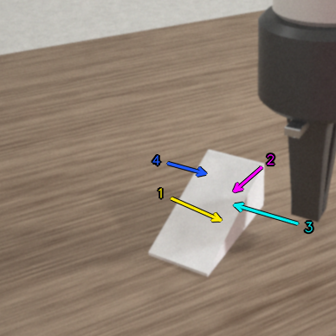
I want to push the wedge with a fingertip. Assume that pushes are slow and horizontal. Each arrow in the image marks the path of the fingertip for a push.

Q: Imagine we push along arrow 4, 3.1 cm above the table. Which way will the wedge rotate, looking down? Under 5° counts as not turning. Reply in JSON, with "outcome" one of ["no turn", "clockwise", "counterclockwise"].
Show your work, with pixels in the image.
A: The push goes from (168, 163) to (205, 173).
In the image, it goes mostly right.
The center of mass is at (217, 205). Projected to the push's height, it's at (216, 189).
The push's line passes above the center of mass.
Pushing right, above the center of mass, turns it clockwise.
Answer: {"outcome": "clockwise"}
